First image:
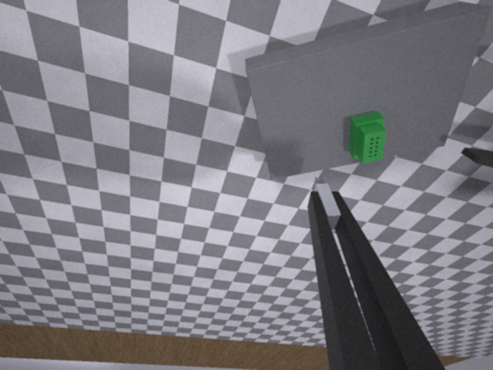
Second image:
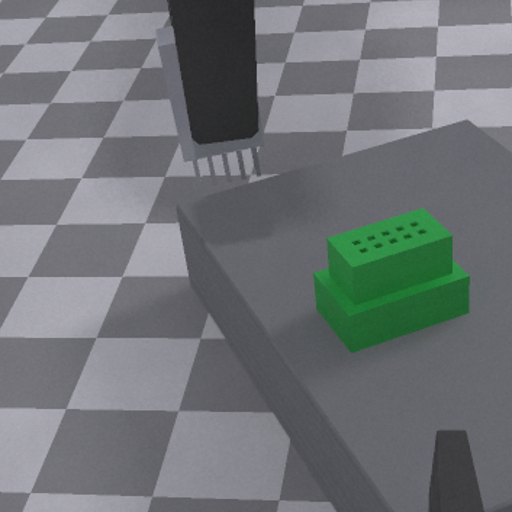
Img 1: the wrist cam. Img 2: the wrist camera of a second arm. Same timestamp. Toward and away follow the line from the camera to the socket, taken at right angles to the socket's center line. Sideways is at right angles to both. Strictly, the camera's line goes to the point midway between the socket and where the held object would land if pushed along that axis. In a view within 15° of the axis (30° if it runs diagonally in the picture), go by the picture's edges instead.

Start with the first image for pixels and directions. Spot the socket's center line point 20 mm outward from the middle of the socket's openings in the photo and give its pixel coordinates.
[392, 173]

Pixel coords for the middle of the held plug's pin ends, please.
[315, 184]

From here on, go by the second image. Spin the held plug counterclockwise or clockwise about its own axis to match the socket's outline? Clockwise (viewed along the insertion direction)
counterclockwise

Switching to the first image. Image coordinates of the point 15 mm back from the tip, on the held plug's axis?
[323, 205]

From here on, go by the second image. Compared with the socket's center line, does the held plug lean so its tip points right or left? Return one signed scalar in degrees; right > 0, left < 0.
2.3

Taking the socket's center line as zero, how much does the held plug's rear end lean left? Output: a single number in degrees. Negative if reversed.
2.3

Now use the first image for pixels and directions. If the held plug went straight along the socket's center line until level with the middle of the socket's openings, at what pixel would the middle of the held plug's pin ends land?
[315, 182]

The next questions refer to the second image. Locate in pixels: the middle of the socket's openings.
[389, 236]

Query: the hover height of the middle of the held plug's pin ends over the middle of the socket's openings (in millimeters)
1 mm

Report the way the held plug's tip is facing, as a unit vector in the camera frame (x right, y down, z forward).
[0.14, 0.72, 0.68]

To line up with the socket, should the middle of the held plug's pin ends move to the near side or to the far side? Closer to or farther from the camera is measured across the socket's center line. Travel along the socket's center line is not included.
near side

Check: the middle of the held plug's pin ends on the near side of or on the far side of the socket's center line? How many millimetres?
far side, 22 mm

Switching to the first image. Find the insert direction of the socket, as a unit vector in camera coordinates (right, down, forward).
[-0.02, -0.66, 0.75]

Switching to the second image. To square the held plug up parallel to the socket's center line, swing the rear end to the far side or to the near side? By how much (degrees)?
far side, 2.1°

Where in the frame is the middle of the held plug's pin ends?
[228, 177]

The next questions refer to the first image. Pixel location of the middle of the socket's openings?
[373, 147]

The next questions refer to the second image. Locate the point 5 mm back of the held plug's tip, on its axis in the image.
[223, 151]

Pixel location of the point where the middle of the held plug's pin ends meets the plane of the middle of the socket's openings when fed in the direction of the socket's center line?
[229, 184]

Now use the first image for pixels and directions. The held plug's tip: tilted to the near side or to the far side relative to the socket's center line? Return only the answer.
near side

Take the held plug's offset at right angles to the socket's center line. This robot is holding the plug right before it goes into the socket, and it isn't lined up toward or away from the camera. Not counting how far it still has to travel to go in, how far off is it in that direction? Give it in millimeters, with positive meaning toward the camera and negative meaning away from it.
-5 mm

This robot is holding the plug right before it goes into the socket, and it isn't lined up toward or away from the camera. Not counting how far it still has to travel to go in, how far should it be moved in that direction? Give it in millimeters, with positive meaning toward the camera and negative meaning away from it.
+5 mm
